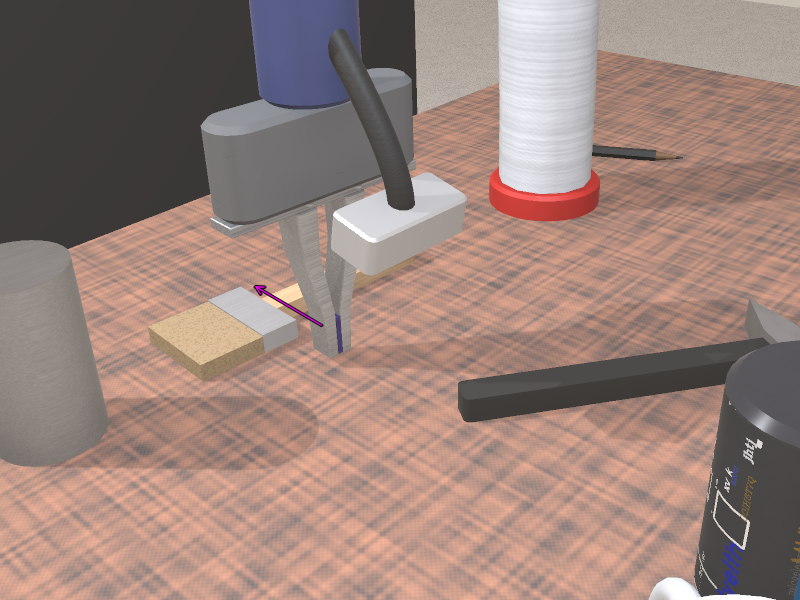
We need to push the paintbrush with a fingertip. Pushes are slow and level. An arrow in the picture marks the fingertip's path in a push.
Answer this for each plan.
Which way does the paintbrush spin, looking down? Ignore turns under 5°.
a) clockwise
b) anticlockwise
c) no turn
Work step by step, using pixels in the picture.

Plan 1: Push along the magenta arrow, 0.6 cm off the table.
Center of mass: (269, 311)
Path: (321, 325) to (255, 286)
Looking along the push, its line passes 1.3 cm right of the center of mass.
Pushing on the right turns it counterclockwise.
Answer: b
